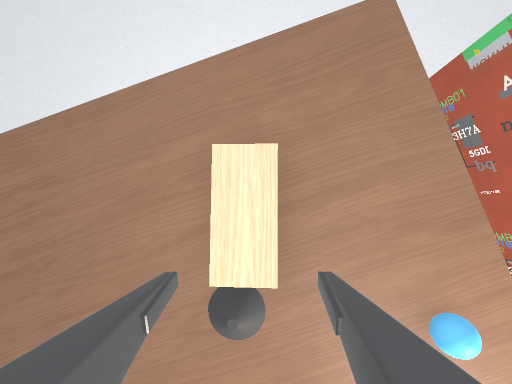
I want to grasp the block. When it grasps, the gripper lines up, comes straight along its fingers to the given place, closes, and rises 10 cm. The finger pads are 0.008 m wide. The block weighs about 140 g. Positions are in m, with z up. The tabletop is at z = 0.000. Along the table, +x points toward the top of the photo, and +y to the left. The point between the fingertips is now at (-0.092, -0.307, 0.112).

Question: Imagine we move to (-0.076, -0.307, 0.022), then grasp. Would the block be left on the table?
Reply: Yes
